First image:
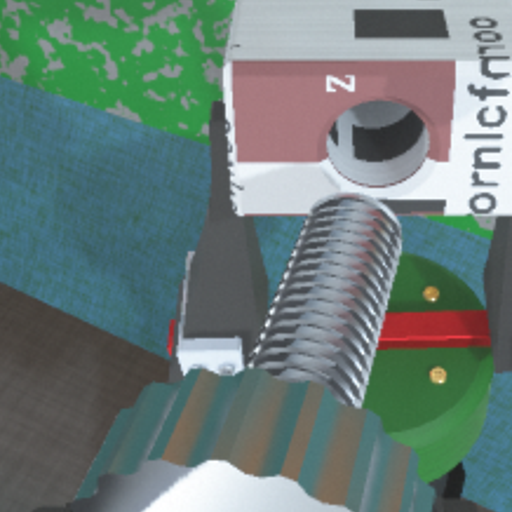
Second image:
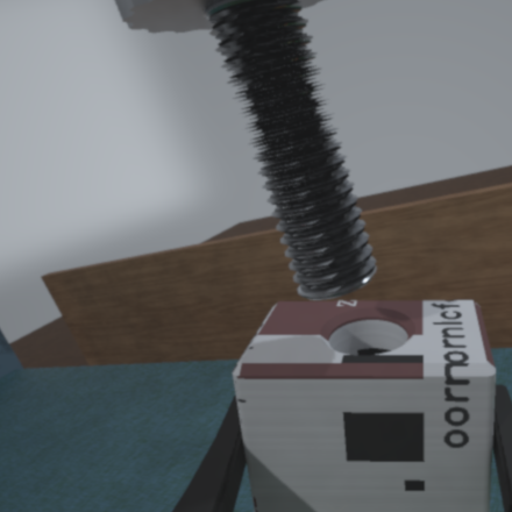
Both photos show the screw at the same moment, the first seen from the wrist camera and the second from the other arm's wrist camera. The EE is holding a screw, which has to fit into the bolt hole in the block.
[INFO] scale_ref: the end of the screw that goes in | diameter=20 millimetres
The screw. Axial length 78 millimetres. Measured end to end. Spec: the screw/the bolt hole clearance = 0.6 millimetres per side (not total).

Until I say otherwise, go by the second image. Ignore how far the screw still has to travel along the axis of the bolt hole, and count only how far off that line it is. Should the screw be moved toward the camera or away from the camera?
away from the camera
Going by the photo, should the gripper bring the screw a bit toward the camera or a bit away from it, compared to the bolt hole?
A bit away from the camera, 6.8 mm.
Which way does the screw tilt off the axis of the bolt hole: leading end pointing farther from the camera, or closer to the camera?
closer
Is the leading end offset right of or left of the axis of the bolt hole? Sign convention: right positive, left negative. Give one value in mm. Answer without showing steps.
-6.6
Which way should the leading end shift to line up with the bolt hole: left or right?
right
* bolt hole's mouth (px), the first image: [378, 150]
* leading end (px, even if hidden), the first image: [353, 231]
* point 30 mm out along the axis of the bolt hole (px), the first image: [386, 239]
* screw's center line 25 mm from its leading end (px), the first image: [326, 315]
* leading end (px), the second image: [338, 281]
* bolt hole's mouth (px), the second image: [368, 329]
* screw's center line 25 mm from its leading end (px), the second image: [308, 181]
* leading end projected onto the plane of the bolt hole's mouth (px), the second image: [343, 344]
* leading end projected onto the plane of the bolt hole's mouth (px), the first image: [351, 182]
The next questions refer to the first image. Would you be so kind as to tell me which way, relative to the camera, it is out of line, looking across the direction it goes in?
Away from the camera
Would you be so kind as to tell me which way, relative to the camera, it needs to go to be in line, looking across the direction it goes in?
Toward the camera
